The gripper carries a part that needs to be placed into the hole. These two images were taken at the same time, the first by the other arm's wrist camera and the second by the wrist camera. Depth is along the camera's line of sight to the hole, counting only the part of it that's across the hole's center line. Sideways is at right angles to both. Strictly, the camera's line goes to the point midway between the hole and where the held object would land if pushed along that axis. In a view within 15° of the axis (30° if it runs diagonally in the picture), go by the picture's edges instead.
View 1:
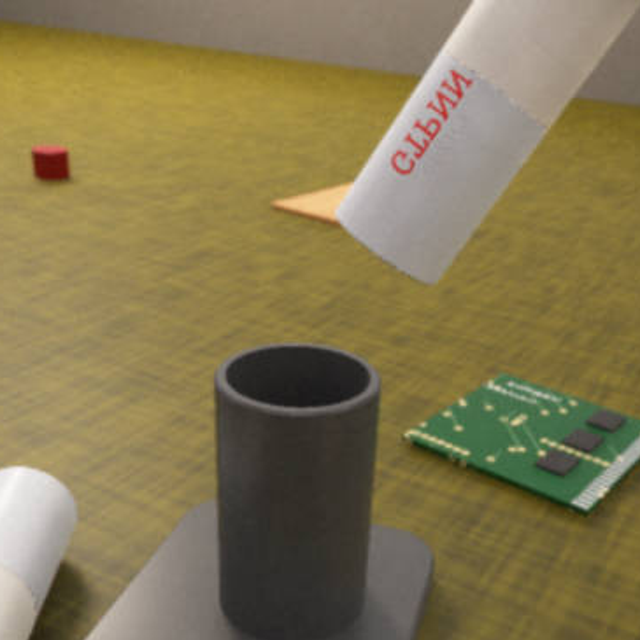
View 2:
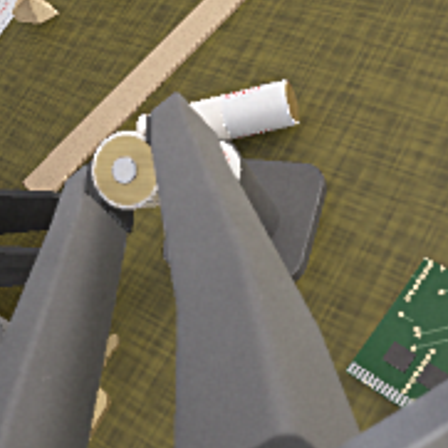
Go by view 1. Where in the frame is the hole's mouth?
(298, 374)

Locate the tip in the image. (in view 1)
(385, 249)

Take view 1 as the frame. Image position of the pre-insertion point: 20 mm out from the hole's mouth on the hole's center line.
(301, 241)

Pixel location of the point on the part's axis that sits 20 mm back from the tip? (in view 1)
(465, 133)

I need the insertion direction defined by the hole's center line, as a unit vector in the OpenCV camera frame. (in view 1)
[-0.07, 0.88, 0.47]

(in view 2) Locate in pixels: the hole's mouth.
(205, 168)

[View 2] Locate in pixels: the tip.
(212, 169)

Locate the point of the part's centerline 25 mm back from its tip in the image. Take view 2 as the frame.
(184, 169)

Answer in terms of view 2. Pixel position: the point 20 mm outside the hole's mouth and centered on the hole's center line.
(180, 137)

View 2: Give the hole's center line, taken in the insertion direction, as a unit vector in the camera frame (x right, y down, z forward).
[0.43, 0.51, 0.74]

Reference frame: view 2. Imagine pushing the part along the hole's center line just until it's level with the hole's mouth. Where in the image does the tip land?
(232, 194)

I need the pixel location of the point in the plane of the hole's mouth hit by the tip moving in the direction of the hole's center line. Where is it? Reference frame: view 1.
(377, 351)

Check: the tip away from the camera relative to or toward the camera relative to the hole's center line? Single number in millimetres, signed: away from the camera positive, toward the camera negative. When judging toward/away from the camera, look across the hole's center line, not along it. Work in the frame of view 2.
-15.6

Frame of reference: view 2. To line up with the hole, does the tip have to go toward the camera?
no

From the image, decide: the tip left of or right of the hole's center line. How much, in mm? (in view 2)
1.6 mm right

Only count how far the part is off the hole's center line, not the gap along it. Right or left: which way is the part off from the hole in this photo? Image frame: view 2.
It's off to the right.

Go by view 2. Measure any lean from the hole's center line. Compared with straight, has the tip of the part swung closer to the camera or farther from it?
farther

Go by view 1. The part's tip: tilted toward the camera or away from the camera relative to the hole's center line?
toward

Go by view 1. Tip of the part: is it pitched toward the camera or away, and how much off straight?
Toward, 3.6°

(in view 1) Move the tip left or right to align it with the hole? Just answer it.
left

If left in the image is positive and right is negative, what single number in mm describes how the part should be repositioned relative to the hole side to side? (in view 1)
+11.8 mm
